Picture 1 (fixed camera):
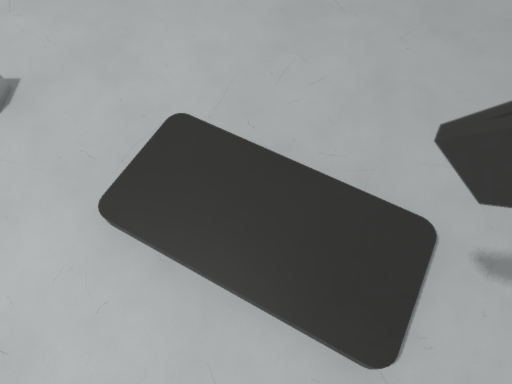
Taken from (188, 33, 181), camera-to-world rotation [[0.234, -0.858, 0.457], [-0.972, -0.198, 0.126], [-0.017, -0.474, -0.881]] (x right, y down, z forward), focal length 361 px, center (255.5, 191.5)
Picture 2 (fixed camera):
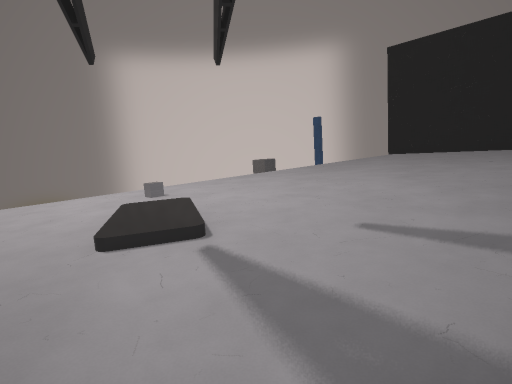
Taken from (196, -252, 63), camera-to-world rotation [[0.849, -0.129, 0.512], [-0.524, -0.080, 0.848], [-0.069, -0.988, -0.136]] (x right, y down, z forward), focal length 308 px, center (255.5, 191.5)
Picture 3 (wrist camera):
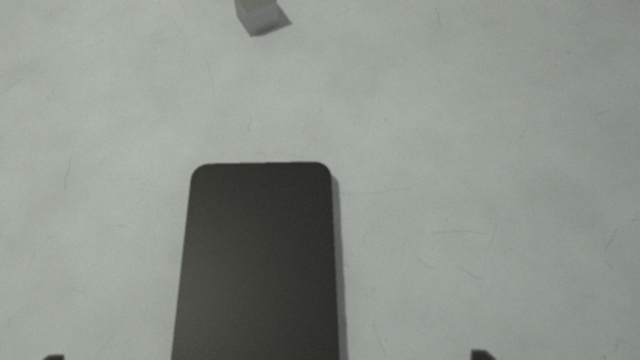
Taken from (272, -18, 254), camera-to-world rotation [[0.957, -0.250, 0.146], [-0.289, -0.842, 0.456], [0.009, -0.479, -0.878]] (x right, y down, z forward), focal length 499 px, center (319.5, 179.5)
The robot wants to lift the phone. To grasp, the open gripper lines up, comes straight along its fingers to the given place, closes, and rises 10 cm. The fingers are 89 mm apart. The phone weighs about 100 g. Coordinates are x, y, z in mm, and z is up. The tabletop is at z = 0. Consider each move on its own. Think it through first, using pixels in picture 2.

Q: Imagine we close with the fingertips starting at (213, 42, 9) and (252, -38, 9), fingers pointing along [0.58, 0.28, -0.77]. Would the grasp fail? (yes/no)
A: Open fingertips: (98, 223) and (170, 231)
Their height above the table: 9 mm
Way in: clear.
The fingers overlap it by 6 mm from their tips.
They meet a corner or a slope.
That's too steep for friction to hold.
Answer: yes

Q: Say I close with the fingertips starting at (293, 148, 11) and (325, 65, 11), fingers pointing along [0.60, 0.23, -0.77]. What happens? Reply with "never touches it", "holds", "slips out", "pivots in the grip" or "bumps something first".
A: Open fingertips: (160, 197) and (208, 200)
Their height above the table: 11 mm
Way in: clear.
The fingers overlap it by 4 mm from their tips.
They meet a corner or a slope.
That's too steep for friction to hold.
Answer: slips out
